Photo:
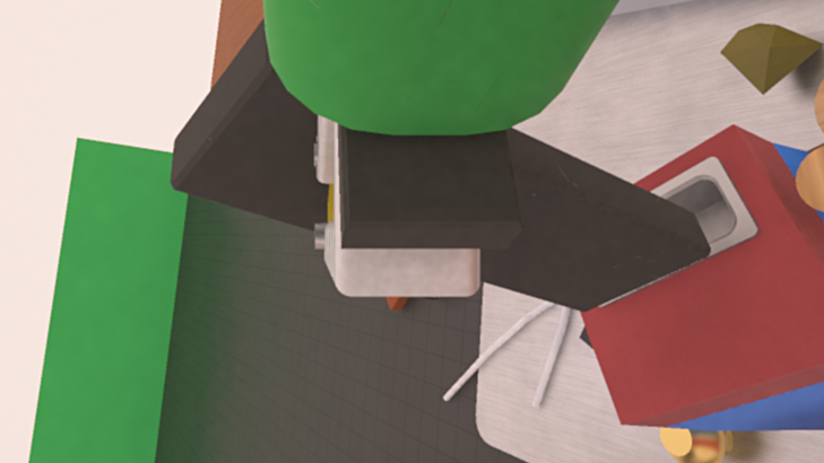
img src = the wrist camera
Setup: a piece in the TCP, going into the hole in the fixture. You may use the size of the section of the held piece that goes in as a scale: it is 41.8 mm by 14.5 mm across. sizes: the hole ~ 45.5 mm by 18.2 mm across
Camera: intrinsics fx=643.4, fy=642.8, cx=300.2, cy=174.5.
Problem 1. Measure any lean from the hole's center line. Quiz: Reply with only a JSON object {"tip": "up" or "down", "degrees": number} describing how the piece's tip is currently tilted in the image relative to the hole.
{"tip": "down", "degrees": 4}

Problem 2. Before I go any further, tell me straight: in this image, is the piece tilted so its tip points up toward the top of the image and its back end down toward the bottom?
No

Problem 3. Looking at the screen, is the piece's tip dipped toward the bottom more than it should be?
Yes

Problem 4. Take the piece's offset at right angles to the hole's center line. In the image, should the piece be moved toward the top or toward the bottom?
Top

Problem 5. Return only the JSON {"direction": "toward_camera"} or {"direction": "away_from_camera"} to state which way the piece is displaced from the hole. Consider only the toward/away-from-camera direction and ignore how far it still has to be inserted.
{"direction": "toward_camera"}

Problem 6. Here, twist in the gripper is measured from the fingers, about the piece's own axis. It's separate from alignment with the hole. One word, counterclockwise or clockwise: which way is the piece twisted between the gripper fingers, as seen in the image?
counterclockwise
